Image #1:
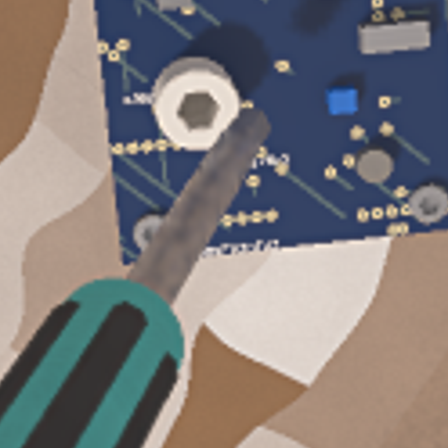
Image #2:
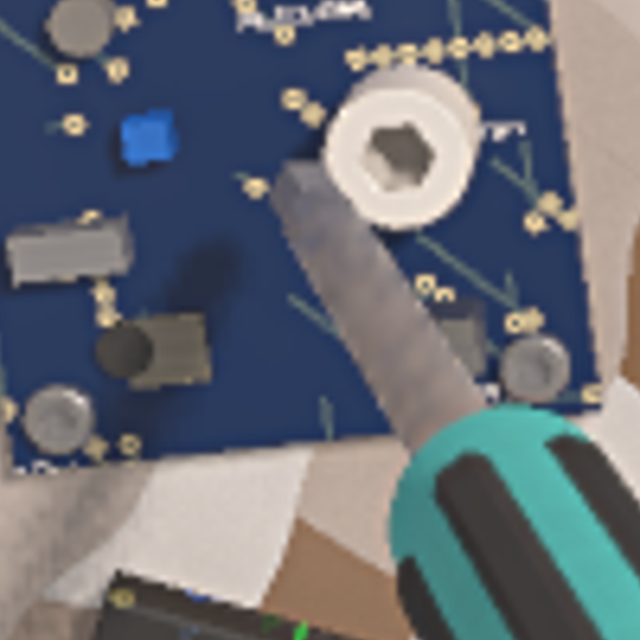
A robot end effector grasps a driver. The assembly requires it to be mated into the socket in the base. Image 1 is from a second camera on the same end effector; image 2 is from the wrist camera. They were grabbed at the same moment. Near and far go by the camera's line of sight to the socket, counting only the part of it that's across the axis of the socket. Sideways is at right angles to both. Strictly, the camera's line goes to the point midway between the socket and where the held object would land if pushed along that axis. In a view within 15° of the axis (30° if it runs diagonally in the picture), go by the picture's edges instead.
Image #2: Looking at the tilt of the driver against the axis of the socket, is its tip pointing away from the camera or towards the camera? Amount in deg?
Away, 10°
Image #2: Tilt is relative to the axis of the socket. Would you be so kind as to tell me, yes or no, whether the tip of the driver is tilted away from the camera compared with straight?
Yes
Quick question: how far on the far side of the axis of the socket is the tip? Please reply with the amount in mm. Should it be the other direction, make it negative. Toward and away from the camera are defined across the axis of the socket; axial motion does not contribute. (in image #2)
3.3
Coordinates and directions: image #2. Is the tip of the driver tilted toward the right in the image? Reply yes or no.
no
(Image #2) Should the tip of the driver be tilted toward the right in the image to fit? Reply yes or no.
yes
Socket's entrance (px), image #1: (199, 110)
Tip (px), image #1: (251, 124)
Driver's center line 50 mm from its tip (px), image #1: (181, 238)
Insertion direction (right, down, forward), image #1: [0.01, -0.23, 0.97]
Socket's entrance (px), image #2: (396, 160)
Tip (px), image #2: (303, 193)
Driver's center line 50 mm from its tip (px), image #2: (408, 364)
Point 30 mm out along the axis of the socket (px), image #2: (349, 265)
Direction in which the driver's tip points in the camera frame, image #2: [-0.29, -0.17, 0.94]
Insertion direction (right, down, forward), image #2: [0.01, -0.22, 0.98]
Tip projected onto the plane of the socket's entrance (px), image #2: (319, 162)
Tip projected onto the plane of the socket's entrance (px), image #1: (243, 108)
